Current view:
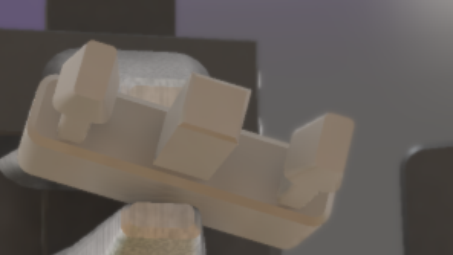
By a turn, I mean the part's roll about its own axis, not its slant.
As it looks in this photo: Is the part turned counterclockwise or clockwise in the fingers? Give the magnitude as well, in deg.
Clockwise, 15°
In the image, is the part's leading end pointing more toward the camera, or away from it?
Toward
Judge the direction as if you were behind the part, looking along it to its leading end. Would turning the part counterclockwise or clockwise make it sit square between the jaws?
Clockwise
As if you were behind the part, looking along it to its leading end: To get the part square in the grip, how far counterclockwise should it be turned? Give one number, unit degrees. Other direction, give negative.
-15
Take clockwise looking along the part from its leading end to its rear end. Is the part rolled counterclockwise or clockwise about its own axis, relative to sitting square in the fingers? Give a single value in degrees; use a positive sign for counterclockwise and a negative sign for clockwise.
-15
